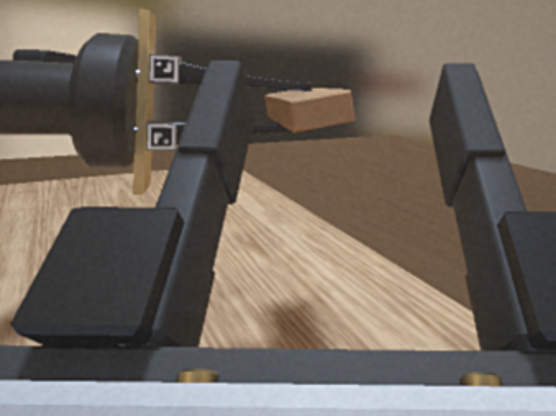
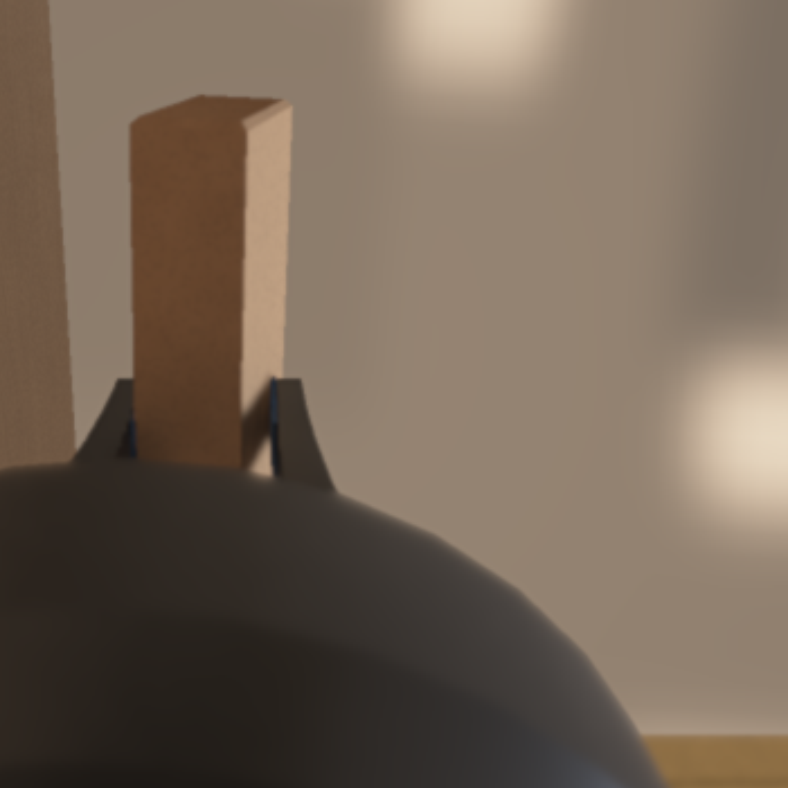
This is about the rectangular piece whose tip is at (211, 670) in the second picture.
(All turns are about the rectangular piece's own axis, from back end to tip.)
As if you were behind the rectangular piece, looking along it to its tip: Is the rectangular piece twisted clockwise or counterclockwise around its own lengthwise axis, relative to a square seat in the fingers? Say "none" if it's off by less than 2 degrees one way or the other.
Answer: clockwise
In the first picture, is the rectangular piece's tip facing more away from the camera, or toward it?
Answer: toward
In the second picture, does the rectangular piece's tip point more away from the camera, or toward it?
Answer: away
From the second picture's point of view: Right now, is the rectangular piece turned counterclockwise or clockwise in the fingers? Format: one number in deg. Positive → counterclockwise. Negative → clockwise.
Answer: -12
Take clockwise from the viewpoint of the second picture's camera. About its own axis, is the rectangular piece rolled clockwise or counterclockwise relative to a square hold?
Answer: clockwise
